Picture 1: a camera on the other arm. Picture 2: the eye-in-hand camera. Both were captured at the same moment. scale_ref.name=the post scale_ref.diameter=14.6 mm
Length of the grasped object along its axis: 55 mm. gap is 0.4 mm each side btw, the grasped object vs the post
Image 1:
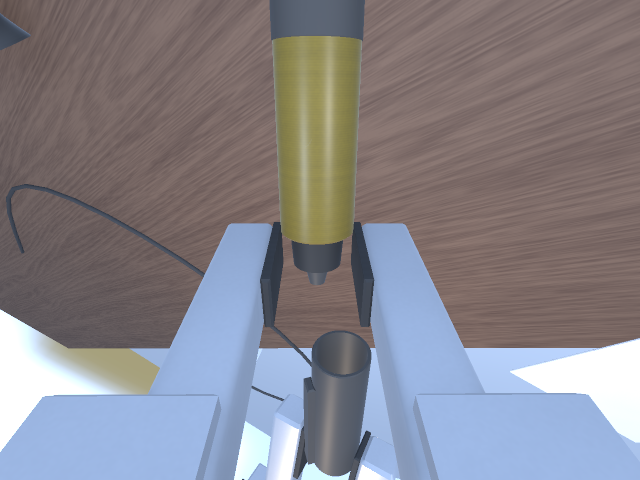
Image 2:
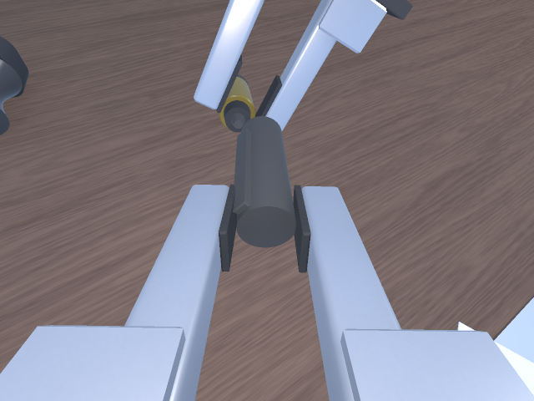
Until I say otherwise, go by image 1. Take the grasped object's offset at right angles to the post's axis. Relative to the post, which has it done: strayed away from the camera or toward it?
toward

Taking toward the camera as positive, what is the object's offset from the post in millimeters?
6 mm

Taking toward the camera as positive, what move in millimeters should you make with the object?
-6 mm

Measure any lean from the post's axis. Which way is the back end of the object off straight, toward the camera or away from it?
Away from the camera, by 8.5°.

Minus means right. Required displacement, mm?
7 mm

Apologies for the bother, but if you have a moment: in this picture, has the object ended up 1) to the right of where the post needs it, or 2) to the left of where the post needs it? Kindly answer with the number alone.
1

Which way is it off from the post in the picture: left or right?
Right
